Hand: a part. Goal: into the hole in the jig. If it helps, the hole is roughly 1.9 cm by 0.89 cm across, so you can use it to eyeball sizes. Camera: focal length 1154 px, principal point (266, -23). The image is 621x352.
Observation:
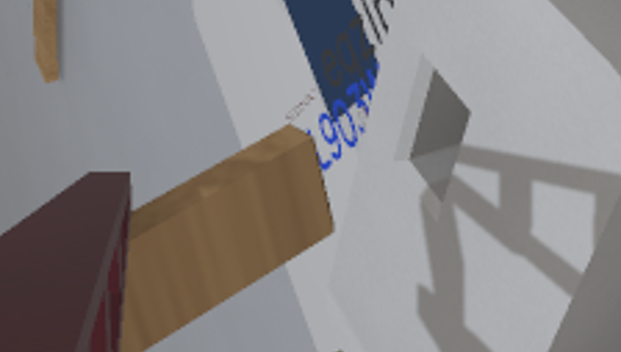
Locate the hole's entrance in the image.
(429, 138)
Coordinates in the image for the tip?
(316, 175)
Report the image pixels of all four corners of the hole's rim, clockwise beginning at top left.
(425, 67), (462, 112), (433, 207), (400, 162)
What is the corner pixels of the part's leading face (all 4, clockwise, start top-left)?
(298, 128), (313, 137), (333, 222), (318, 212)
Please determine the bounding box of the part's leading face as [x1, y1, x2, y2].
[298, 128, 333, 222]
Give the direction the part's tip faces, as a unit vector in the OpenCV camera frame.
[0.81, -0.39, 0.44]
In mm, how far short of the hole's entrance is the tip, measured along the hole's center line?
17.8 mm
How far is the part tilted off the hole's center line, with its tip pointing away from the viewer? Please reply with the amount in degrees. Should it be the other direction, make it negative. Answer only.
0
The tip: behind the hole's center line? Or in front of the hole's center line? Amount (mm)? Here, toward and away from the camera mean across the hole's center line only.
Behind, 0.1 mm
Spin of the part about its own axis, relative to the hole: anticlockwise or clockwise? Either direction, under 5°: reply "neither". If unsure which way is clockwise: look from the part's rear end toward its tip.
Anticlockwise
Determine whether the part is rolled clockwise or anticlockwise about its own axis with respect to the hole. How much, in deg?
Anticlockwise, 22°
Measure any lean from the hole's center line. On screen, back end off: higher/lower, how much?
Lower, 12°
